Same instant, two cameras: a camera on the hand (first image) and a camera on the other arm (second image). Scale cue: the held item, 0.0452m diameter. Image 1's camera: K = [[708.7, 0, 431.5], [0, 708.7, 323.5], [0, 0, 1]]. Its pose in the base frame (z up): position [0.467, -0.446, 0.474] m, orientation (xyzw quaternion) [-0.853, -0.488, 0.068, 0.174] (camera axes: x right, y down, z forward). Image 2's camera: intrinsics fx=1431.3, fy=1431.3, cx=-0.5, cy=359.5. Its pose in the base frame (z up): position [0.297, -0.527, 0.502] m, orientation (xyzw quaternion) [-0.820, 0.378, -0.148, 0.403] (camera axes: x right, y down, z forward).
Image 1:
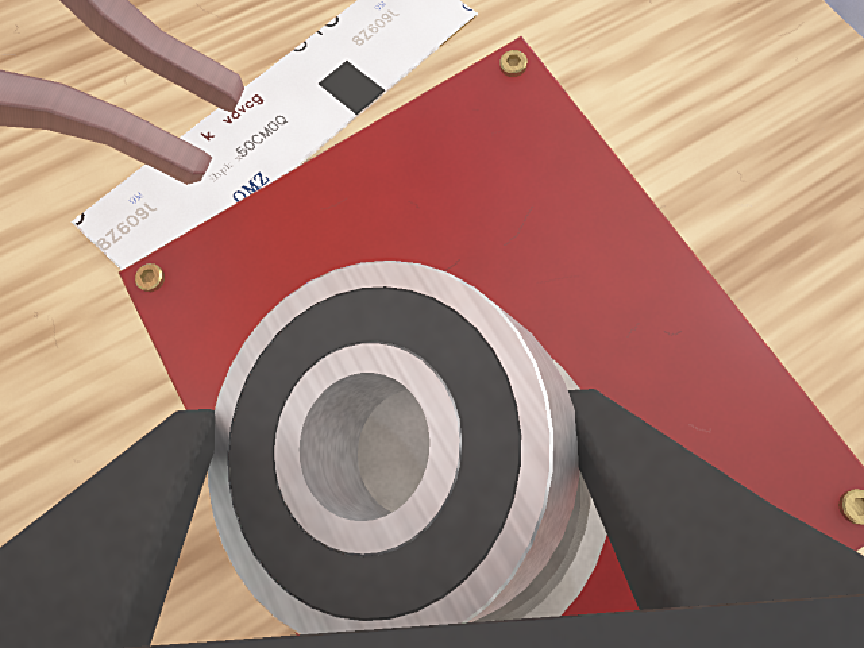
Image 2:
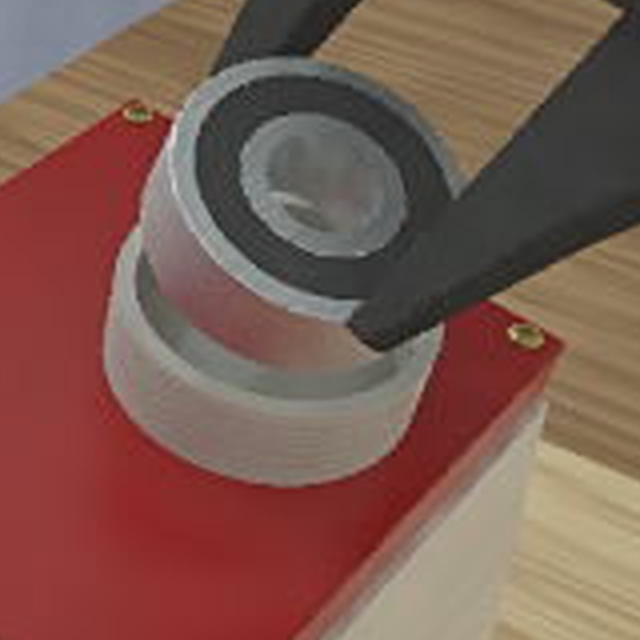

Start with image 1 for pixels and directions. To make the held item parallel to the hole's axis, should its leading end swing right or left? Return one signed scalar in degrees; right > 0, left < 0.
-17
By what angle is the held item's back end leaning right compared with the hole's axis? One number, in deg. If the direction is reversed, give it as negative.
-17
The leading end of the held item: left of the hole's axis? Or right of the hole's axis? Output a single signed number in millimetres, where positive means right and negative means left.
-2.1
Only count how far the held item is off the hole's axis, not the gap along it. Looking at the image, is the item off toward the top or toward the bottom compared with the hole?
It's off toward the top of the image.
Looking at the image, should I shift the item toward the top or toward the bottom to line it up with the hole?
Shift it toward the bottom of the image.
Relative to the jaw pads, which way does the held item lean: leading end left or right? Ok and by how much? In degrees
right, 25°
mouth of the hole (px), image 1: (438, 479)
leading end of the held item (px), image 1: (413, 451)
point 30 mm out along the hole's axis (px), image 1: (414, 462)
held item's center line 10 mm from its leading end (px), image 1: (380, 447)
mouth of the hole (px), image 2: (278, 293)
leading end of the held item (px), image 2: (286, 240)
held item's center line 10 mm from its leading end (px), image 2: (311, 202)
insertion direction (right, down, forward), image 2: [-0.07, 0.69, 0.72]
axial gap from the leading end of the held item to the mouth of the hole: 13.6 mm
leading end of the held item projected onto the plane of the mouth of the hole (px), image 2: (267, 305)
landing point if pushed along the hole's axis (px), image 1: (424, 460)
